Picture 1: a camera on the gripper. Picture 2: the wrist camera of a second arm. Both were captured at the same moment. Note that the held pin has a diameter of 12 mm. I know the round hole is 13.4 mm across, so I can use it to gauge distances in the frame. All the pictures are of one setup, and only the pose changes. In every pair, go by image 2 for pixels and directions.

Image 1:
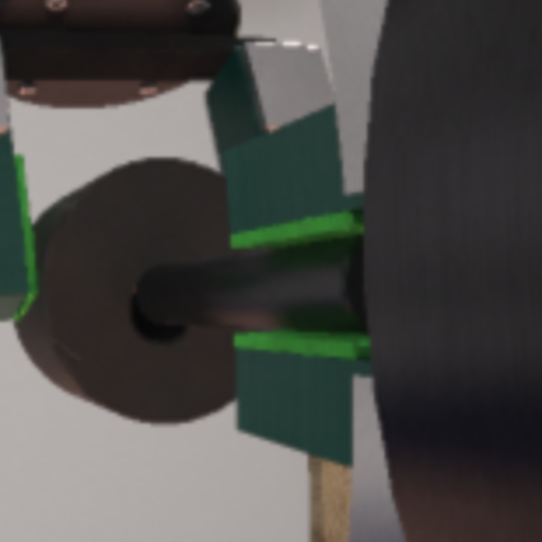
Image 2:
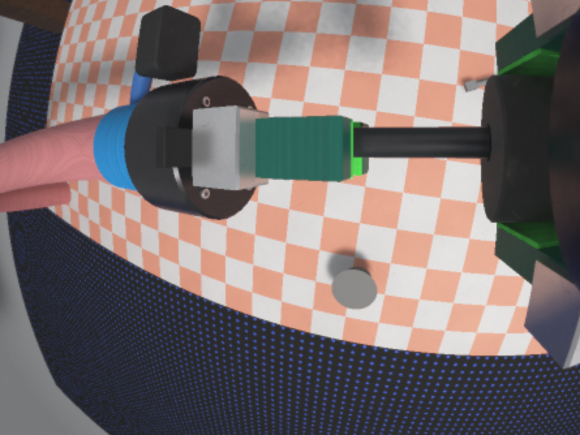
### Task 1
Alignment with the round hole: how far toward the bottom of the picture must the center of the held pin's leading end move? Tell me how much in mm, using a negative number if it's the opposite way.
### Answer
0
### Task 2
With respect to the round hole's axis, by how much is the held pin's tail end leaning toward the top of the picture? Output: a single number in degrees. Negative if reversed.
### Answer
0
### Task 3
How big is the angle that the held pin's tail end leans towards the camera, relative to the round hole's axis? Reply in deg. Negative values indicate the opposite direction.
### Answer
0
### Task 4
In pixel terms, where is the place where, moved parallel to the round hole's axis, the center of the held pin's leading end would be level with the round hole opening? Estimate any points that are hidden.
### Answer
(489, 142)
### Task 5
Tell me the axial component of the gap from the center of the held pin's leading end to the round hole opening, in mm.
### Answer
0 mm

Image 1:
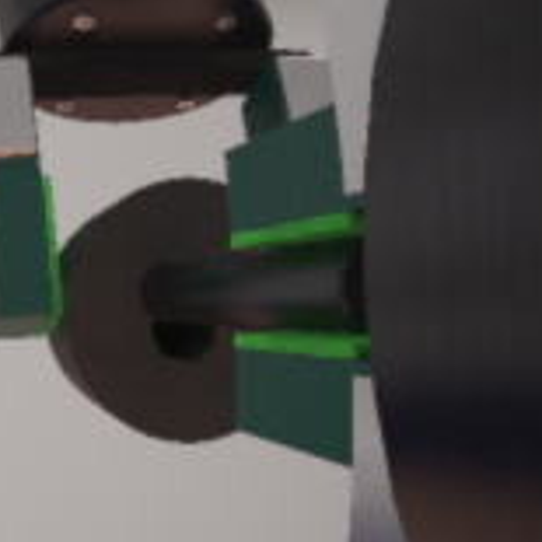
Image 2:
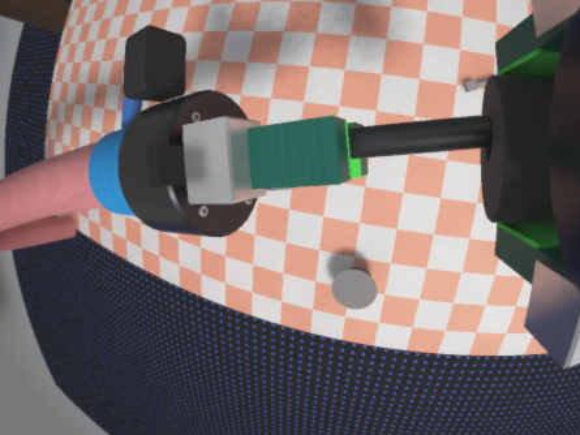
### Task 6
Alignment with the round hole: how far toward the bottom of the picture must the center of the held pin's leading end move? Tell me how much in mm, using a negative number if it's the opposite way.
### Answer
+4
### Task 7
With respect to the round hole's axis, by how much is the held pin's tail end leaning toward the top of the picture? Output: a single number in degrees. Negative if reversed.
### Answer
-5
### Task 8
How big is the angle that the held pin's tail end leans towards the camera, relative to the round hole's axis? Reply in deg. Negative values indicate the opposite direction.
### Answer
0
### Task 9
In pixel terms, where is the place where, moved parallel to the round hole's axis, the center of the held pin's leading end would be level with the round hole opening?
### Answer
(491, 130)
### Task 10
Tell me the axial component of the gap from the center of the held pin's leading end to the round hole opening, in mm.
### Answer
1 mm
